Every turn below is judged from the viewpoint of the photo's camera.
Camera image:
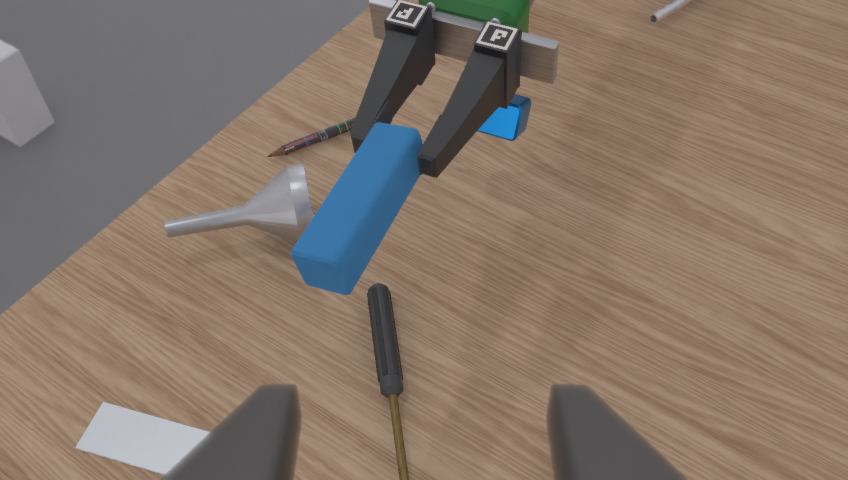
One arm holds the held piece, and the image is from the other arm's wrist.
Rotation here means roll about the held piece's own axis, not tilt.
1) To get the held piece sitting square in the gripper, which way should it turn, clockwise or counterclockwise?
clockwise

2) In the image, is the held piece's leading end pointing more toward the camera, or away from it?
toward

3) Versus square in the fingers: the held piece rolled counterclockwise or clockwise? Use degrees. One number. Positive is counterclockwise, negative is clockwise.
9.5
